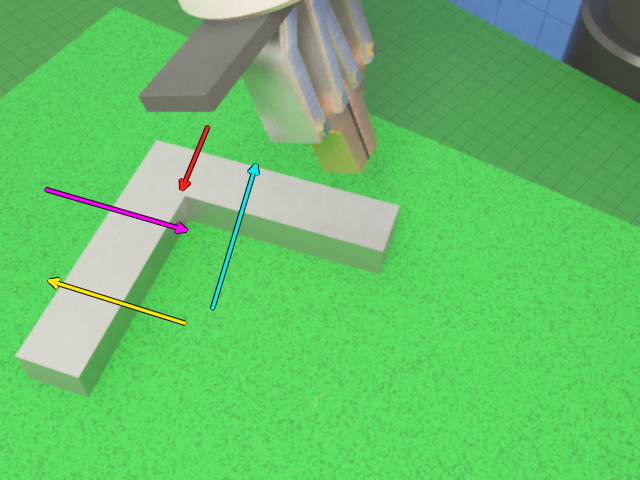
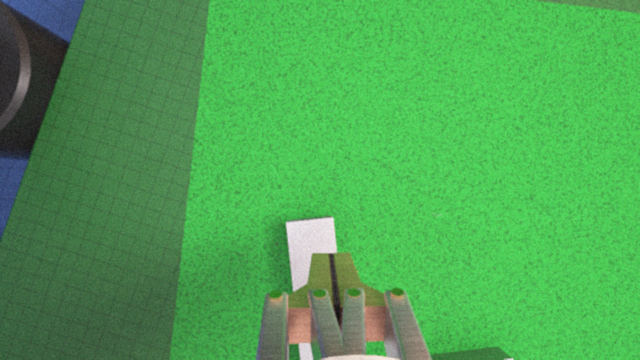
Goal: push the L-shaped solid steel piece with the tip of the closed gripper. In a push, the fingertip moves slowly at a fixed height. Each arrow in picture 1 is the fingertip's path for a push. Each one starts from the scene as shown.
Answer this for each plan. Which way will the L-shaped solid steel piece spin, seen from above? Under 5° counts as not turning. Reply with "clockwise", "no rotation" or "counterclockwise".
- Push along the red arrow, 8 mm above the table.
counterclockwise
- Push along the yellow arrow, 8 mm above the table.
clockwise
